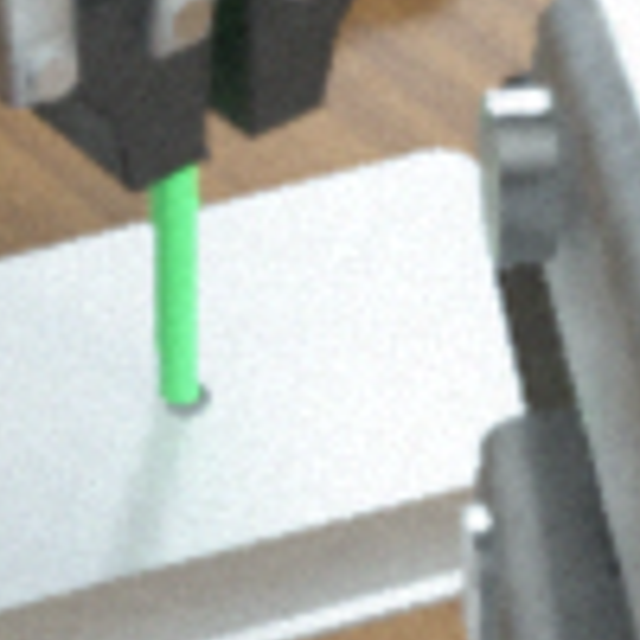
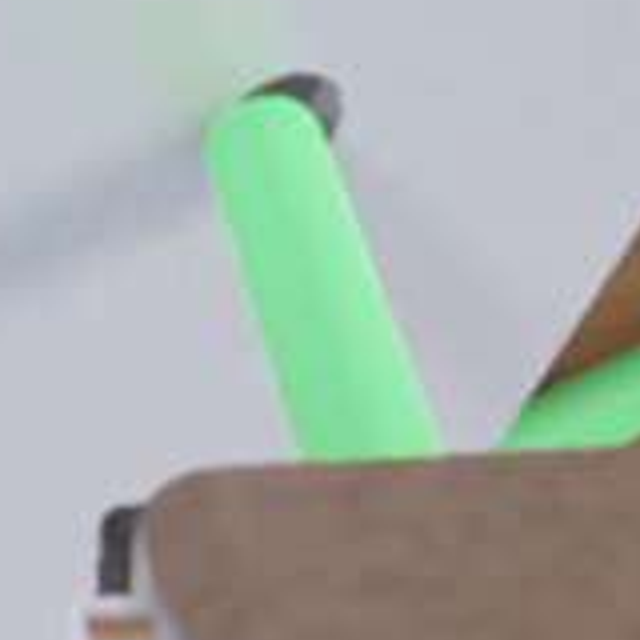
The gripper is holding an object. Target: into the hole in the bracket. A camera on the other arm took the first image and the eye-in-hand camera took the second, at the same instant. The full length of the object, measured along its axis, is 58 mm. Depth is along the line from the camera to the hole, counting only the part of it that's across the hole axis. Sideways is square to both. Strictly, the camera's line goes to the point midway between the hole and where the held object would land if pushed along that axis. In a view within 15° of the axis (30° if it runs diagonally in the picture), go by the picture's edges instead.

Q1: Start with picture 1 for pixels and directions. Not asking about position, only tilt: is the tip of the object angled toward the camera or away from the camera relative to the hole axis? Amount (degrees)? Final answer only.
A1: toward, 14°
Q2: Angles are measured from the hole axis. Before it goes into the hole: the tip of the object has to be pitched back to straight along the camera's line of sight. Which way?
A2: Away from the lens
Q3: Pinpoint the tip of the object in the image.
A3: (177, 389)
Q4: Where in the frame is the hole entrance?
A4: (186, 397)
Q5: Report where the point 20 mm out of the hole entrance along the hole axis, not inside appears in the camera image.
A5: (184, 291)
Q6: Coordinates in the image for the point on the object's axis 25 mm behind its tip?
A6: (174, 214)
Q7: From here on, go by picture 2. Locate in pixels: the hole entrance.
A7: (283, 126)
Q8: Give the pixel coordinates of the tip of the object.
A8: (262, 147)
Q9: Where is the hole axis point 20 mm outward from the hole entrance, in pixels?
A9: (476, 451)
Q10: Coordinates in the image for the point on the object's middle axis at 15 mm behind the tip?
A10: (332, 352)
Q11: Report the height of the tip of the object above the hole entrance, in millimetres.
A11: 1 mm
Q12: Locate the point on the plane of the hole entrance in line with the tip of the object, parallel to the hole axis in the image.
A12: (256, 137)
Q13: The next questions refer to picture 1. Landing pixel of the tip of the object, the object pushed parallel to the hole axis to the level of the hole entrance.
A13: (177, 393)
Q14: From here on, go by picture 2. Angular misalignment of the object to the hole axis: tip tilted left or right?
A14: right
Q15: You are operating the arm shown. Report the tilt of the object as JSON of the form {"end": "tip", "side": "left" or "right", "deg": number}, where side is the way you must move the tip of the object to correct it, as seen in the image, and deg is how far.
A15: {"end": "tip", "side": "left", "deg": 6}
